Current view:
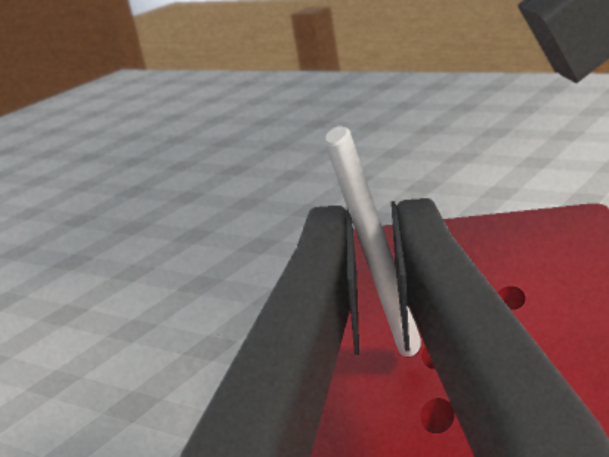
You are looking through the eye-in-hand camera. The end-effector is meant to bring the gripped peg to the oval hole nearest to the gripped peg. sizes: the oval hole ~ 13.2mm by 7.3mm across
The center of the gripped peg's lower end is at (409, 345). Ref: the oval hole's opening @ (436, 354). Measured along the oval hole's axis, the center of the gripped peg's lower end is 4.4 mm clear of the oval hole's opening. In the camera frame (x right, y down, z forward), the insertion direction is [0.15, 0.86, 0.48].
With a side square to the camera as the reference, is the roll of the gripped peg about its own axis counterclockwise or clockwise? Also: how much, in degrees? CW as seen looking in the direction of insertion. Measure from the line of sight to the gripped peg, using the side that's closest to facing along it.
6° clockwise

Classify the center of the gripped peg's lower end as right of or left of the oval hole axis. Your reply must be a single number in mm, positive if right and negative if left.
-6

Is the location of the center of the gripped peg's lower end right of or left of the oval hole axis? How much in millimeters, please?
6 mm left

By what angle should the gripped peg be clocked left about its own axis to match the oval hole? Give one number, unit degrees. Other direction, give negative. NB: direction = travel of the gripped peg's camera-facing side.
5

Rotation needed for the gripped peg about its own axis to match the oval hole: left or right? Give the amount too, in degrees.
5° left

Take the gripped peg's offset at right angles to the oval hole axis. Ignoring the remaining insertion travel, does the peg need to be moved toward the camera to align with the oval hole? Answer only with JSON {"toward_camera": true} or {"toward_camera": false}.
{"toward_camera": false}

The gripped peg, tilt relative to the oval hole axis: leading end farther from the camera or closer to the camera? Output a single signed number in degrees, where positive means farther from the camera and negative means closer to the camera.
0

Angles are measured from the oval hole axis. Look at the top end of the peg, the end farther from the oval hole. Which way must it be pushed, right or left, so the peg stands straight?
Right

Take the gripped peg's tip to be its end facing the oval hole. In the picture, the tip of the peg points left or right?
right
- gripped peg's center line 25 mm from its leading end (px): (377, 251)
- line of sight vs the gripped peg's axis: 61°
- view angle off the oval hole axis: 59°
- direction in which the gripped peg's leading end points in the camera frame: [0.32, 0.83, 0.46]
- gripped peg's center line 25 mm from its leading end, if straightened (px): (396, 247)
